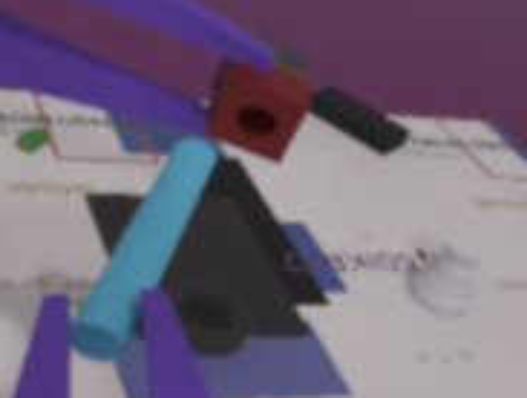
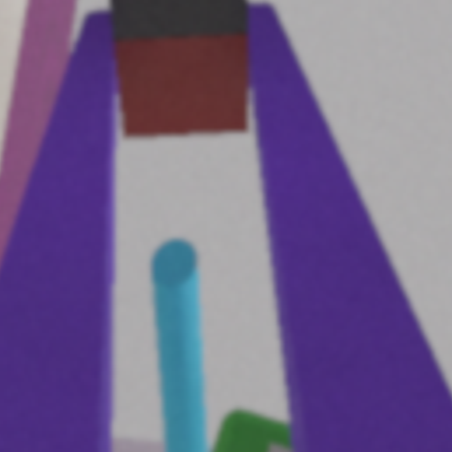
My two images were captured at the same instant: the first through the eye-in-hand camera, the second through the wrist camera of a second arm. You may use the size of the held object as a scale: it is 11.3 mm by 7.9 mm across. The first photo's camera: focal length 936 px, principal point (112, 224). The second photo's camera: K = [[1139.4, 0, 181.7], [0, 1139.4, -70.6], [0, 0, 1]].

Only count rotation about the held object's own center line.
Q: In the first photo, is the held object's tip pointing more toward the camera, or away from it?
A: away

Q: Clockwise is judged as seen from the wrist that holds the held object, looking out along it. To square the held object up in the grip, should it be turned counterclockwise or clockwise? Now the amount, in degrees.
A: counterclockwise, 13°
